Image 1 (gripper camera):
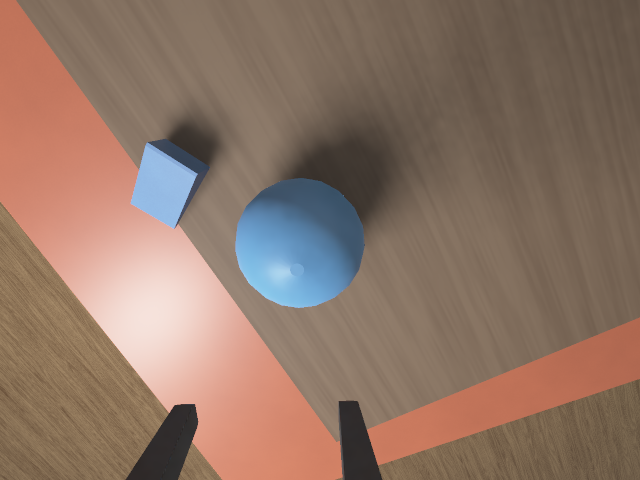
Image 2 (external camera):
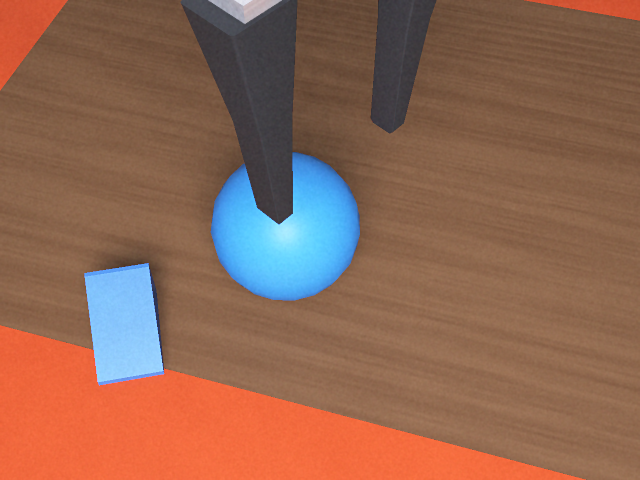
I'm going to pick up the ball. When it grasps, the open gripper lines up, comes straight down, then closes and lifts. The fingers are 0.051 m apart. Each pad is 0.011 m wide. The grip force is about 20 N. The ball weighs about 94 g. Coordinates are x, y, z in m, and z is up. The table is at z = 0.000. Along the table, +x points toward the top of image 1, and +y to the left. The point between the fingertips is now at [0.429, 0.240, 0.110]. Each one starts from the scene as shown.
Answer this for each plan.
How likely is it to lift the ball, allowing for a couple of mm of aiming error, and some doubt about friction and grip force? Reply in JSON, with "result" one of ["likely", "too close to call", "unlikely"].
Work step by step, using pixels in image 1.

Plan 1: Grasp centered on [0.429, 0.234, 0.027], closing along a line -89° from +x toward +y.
Open fingertips: [253, 296] and [341, 294]
Their height above the table: 0.027 m
Way in: clear.
The fingers overlap it by 0.021 m from their tips.
They only catch its edge, so the first finger pushes it aside.
Answer: {"result": "unlikely"}

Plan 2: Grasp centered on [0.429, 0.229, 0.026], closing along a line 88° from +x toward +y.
Open fingertips: [262, 294] and [349, 297]
Their height above the table: 0.026 m
Way in: clear.
The fingers overlap it by 0.022 m from their tips.
They only catch its edge, so the first finger pushes it aside.
Answer: {"result": "unlikely"}
